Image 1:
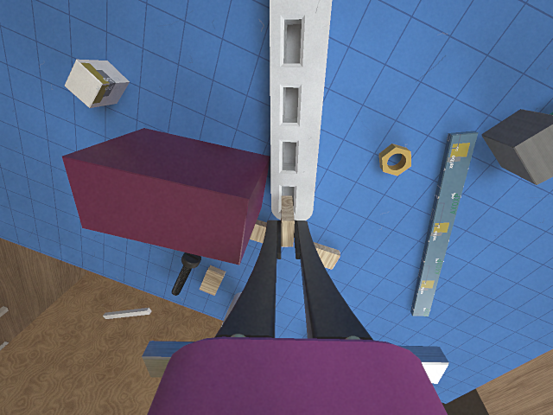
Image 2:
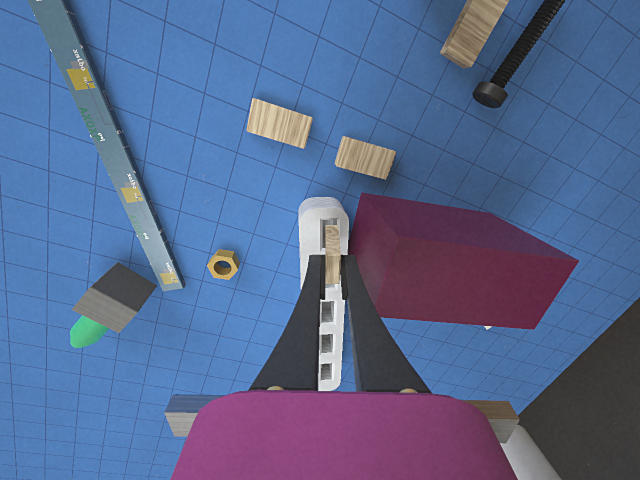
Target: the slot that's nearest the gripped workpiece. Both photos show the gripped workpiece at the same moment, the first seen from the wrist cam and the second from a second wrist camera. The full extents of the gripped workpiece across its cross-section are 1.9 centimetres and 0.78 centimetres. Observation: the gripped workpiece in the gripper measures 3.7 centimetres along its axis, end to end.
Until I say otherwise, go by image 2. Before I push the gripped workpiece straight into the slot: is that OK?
Not yet. Tilt the gripped workpiece's back end 7.0 degrees right, pivoting on its tip. Shift the gripped workpiece 0.2 cm to the far side. Then guide it straight in.

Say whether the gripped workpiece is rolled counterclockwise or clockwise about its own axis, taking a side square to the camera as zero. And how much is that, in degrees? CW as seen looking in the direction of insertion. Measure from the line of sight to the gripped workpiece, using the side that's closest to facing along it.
Clockwise, 3.7 degrees
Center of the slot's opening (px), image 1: [287, 199]
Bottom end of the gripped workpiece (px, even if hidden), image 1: [286, 206]
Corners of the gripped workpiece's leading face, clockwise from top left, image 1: [282, 196], [290, 196], [290, 217], [282, 217]
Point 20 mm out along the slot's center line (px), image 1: [284, 213]
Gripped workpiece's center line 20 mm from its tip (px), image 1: [287, 220]
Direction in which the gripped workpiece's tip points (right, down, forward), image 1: [0.02, -0.47, 0.88]
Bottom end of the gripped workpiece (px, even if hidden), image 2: [331, 237]
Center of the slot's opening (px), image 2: [329, 235]
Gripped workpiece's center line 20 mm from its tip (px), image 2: [332, 253]
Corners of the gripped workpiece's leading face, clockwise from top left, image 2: [326, 225], [336, 225], [335, 249], [326, 249]
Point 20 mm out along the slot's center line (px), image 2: [334, 249]
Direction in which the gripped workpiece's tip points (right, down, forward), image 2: [0.02, -0.47, 0.88]
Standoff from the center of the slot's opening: 0.8 cm
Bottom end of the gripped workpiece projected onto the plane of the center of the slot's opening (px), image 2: [329, 232]
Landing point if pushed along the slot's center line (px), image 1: [287, 201]
